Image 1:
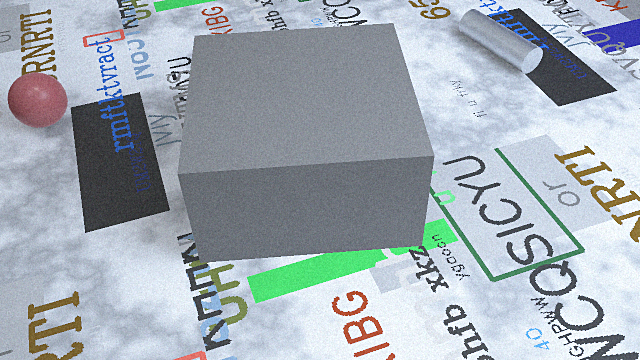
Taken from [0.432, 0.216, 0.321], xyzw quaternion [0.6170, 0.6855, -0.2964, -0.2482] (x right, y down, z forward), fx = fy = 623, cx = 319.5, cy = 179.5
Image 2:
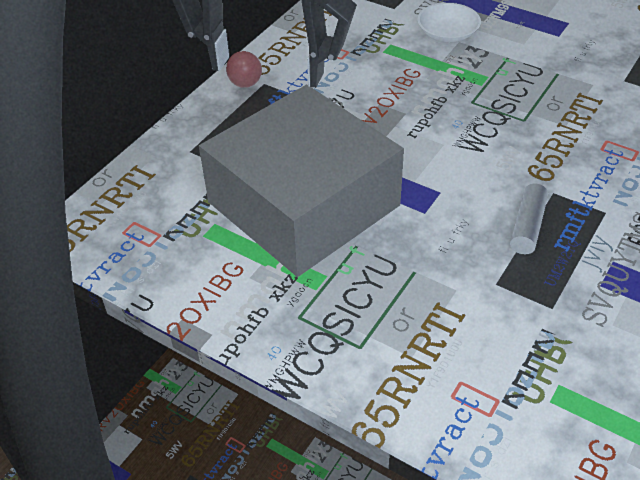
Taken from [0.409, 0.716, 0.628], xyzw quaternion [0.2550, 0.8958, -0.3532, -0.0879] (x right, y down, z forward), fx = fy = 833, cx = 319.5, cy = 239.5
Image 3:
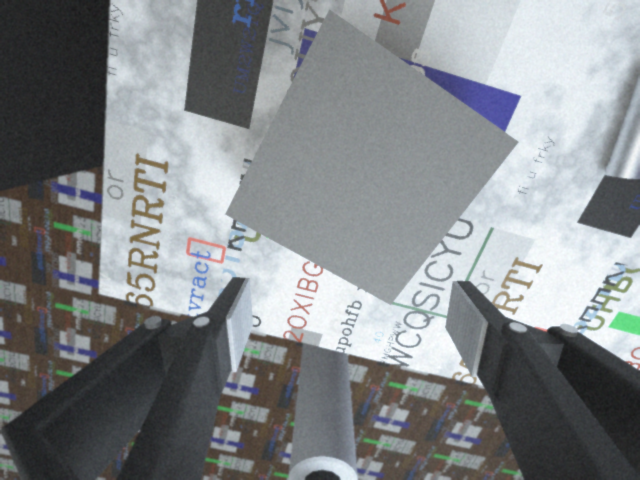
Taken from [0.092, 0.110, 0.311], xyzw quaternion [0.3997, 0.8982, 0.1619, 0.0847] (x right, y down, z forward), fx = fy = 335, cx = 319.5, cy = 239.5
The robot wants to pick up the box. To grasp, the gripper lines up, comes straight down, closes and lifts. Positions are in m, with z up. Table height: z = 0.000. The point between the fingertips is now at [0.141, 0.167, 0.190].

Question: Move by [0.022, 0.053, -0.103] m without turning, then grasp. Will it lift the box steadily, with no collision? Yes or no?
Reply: No

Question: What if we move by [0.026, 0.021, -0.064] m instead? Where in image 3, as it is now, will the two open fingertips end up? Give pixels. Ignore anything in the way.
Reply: [274, 293] and [404, 295]

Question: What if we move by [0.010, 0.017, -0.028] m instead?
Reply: [278, 303] and [437, 306]

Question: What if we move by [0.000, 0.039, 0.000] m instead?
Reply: [320, 351] and [505, 355]

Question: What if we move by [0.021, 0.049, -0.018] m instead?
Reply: [307, 364] and [466, 367]
